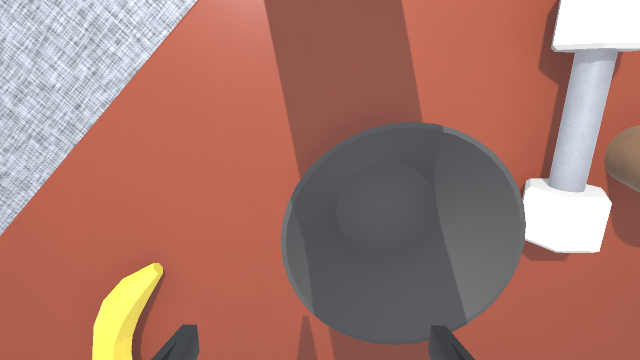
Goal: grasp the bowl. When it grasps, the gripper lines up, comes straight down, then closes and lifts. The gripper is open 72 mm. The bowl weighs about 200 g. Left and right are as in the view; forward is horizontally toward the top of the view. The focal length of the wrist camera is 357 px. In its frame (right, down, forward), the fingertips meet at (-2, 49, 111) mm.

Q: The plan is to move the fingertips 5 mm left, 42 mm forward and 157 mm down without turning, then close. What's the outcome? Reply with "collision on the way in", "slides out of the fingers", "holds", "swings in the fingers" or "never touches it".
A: collision on the way in

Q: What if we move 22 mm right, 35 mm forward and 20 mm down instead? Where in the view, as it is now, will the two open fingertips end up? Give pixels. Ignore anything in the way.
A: (271, 209) and (485, 211)

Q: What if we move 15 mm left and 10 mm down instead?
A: (164, 316) and (377, 317)

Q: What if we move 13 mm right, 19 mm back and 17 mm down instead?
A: (253, 346) and (445, 346)

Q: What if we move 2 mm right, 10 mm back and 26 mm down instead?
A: (226, 311) and (411, 312)

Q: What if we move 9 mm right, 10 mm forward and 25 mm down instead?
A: (240, 267) and (435, 268)

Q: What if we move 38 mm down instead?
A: (227, 272) and (401, 273)

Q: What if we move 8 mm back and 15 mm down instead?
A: (213, 326) and (414, 327)
